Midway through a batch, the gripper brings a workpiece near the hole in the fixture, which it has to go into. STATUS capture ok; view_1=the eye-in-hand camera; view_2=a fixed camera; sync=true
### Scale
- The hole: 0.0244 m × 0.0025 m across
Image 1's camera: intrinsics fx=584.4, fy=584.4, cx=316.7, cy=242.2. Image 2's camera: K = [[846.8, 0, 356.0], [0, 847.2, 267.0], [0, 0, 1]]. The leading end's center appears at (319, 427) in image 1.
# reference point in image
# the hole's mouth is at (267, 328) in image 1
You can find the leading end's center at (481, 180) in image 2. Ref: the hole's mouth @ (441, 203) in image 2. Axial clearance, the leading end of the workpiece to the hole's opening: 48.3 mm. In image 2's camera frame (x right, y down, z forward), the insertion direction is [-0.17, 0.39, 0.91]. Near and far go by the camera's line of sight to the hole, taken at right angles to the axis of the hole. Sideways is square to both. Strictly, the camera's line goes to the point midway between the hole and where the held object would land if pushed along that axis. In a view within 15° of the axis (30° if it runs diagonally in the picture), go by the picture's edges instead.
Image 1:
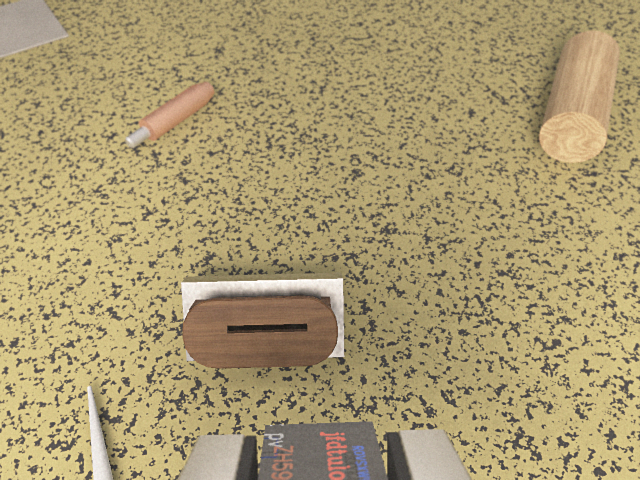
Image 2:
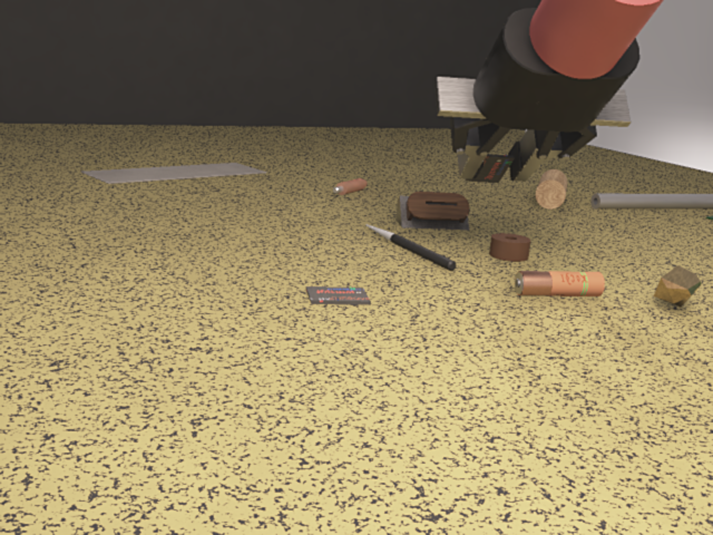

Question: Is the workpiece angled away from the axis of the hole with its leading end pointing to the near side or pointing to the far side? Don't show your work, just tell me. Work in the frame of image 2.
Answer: near side

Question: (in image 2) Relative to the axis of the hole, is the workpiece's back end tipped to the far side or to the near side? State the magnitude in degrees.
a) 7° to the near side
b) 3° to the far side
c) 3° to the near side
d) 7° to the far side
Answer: b
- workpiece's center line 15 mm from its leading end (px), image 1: (321, 461)
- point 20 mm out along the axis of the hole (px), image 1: (261, 353)
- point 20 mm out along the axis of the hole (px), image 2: (448, 190)
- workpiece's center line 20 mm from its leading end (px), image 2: (491, 165)
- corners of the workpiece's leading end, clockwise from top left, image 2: (464, 178), (498, 180), (498, 183), (465, 181)
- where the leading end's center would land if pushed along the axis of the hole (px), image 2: (462, 212)
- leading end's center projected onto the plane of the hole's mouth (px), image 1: (317, 348)
